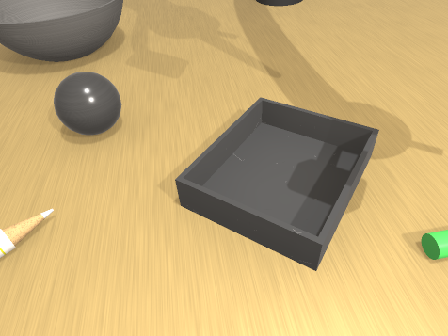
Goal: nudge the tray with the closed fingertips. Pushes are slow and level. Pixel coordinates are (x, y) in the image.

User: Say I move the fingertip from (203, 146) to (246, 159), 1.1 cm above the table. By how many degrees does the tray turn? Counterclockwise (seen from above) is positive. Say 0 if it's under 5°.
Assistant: 0
